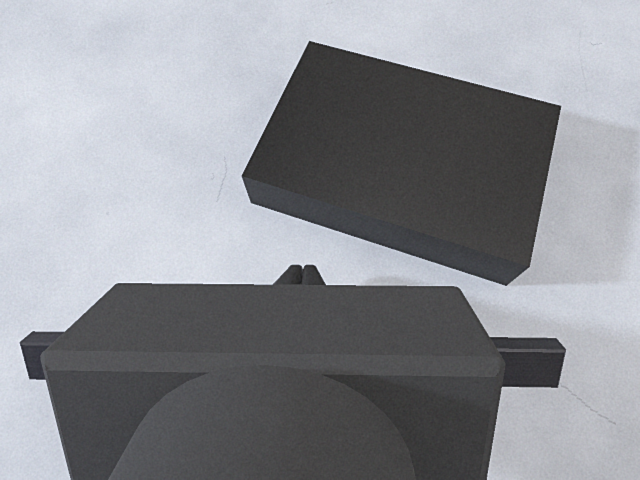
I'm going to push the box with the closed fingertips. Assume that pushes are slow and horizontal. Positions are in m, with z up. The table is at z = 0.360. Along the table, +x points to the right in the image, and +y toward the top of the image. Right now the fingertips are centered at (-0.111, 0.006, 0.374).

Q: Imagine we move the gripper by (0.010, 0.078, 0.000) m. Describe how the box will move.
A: It slides, and turns clockwise by about 40° (seen from above).

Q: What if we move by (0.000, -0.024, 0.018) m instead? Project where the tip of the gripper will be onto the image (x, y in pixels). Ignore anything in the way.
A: (298, 329)

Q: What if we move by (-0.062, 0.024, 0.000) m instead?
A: (142, 213)

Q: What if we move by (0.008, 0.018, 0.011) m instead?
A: (326, 214)
